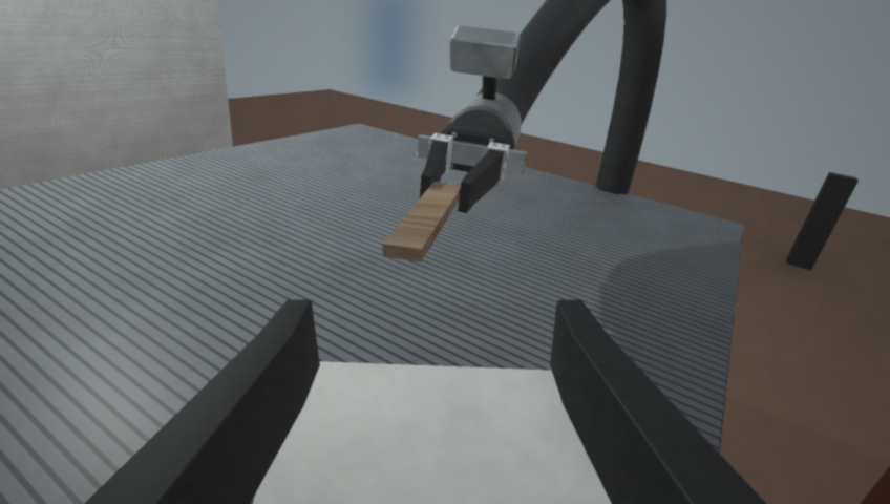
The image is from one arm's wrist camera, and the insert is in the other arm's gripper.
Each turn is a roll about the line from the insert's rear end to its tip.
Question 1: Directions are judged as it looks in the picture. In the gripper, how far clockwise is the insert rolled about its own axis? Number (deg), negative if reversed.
-4

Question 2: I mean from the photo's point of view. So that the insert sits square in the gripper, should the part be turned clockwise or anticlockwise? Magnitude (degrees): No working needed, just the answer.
Clockwise, 4°

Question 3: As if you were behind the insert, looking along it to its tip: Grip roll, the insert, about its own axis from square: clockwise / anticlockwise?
Clockwise
